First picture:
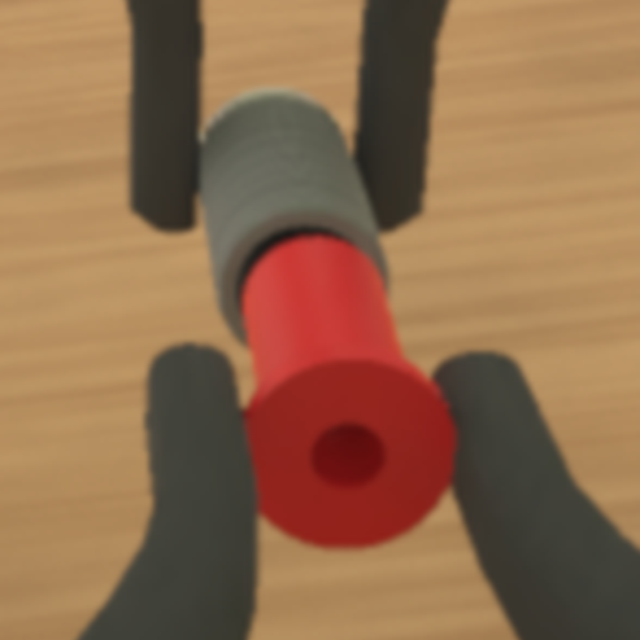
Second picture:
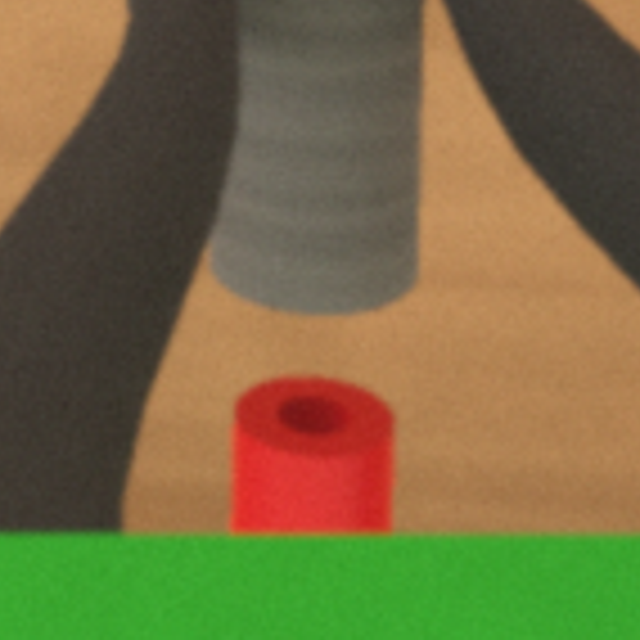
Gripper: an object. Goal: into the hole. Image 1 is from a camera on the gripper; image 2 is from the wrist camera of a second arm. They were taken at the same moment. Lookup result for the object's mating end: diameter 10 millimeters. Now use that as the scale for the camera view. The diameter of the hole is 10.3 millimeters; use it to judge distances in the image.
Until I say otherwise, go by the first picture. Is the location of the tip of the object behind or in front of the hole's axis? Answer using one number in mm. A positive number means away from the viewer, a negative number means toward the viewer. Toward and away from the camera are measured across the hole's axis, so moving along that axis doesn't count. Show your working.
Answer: The first picture: tip at (314, 302), hole at (303, 288)
The second picture: tip at (314, 415), hole at (312, 272)
Let g be the gap along the axis, d the offset away from the first picture's camera, and s the offset to the right in the first picture
s ≈ 0.5 mm
In the first picture it looks 1.1 mm out along the axis: 0.42 g + 0.91 d = 1.1
In the second picture it looks 8.5 mm out along the axis: 0.92 g - 0.4 d + 0.05 s = 8.5
Solving: g = 8.1 mm, d = -2.5 mm
Answer: -2.5
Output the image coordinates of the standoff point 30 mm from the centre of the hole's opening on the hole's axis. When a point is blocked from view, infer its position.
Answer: (351, 485)
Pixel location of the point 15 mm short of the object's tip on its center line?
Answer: (336, 404)
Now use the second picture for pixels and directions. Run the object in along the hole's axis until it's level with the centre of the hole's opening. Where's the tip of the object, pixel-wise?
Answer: (316, 290)
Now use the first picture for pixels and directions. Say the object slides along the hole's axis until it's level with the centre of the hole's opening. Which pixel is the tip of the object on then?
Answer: (302, 256)
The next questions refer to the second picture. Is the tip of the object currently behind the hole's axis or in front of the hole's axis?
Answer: In front
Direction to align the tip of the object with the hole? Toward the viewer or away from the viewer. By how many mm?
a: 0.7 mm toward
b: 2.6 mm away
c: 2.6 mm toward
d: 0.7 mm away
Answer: b
